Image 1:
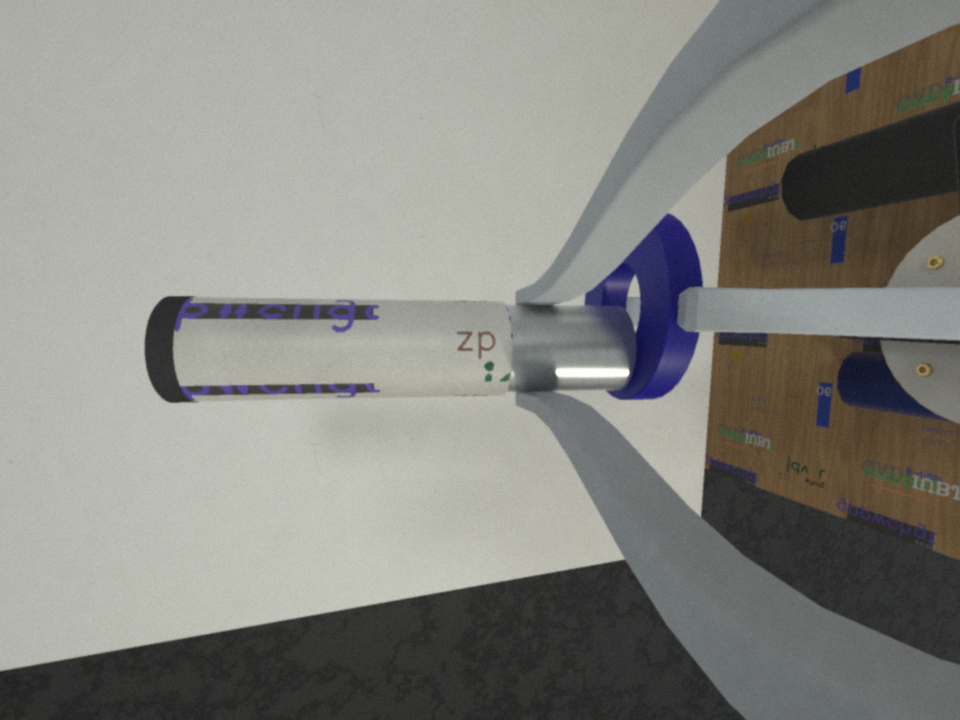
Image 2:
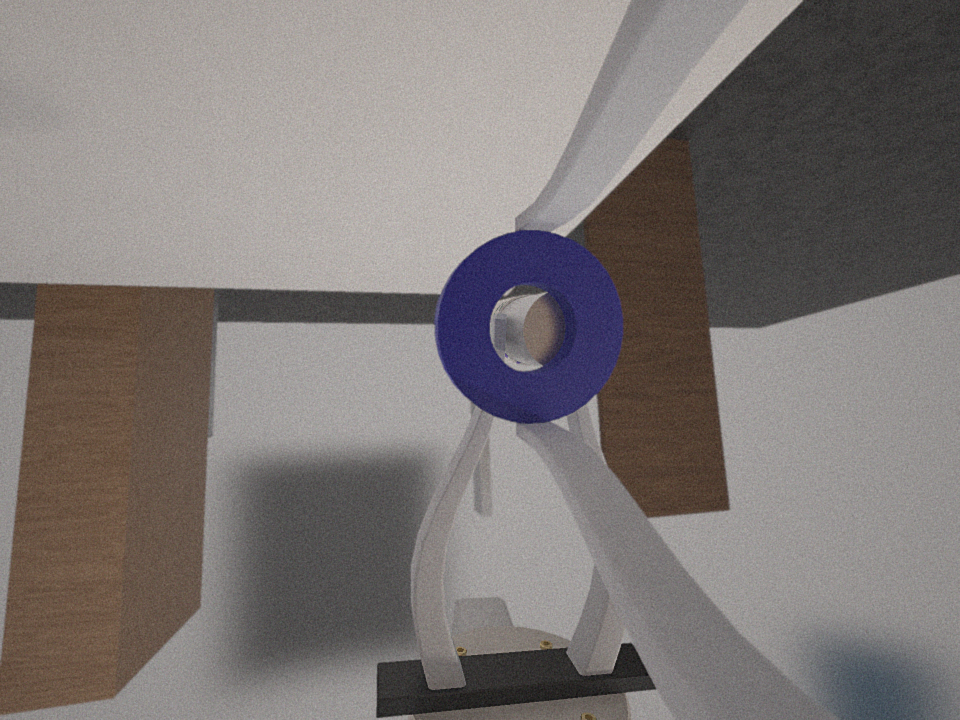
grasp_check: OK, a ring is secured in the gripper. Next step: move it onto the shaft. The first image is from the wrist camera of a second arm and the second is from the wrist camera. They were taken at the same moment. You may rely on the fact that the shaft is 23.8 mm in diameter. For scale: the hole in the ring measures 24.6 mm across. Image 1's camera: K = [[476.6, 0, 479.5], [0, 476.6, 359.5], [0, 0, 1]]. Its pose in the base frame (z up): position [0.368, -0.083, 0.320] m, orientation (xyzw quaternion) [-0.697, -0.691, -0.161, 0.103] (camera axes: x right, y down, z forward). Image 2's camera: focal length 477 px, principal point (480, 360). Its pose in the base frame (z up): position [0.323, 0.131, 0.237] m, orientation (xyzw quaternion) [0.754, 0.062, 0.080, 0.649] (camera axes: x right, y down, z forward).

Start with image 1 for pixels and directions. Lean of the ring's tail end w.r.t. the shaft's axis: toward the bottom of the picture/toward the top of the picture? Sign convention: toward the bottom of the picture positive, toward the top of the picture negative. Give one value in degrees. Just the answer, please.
0.0
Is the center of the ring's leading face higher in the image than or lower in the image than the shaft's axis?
higher
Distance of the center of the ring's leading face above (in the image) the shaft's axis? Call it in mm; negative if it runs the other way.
+11.6
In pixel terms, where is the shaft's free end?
(616, 348)
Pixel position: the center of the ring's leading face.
(618, 307)
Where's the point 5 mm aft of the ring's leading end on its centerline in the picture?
(635, 307)
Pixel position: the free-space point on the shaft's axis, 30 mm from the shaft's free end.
(712, 347)
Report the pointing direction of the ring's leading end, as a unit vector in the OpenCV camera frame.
[-0.99, 0.01, -0.16]
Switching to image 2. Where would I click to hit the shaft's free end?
(562, 330)
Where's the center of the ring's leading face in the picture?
(525, 328)
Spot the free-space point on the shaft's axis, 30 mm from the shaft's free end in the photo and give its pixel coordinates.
(609, 330)
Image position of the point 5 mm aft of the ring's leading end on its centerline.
(530, 328)
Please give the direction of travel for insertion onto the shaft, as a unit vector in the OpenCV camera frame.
[-0.20, -0.06, 0.98]
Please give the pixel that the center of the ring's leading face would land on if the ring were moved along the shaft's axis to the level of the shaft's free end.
(524, 328)
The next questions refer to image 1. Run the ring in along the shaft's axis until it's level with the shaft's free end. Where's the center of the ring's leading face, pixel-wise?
(616, 307)
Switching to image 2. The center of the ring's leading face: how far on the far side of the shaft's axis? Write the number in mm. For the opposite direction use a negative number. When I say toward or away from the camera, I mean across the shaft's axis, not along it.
-11.6
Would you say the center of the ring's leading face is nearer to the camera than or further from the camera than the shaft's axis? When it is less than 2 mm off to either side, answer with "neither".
nearer
